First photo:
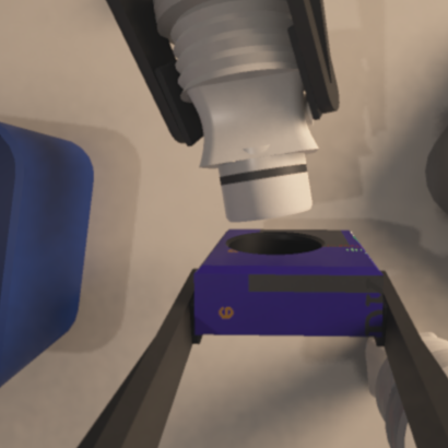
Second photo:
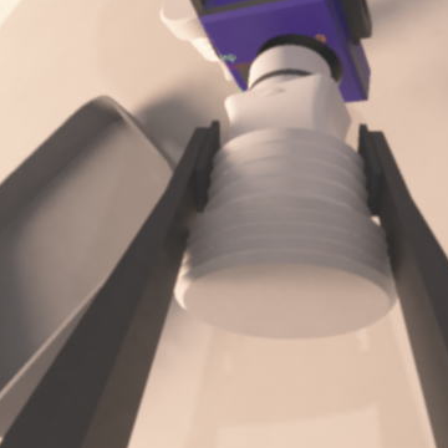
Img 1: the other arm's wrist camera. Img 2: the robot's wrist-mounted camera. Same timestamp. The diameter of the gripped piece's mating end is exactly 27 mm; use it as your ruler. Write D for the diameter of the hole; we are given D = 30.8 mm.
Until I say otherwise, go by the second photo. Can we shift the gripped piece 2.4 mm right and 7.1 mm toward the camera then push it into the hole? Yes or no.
No. That move goes the wrong way. Tilt the gripped piece's back end 10° left, pivoting on its leading end. Move the gripped piece 2.4 mm right and 7.1 mm away from the camera. Then push it straight in.
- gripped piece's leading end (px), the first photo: (269, 214)
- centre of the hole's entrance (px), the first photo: (275, 241)
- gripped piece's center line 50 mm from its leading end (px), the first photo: (244, 54)
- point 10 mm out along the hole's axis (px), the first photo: (275, 212)
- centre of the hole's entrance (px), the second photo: (298, 68)
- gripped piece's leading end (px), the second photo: (290, 73)
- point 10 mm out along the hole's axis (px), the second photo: (293, 88)
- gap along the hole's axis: 10.4 mm
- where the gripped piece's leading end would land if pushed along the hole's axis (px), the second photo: (295, 53)
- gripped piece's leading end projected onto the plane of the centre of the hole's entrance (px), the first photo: (269, 247)
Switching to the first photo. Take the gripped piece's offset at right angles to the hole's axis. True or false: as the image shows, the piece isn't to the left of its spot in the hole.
False
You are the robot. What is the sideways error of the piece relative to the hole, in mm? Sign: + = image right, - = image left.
-1.8 mm
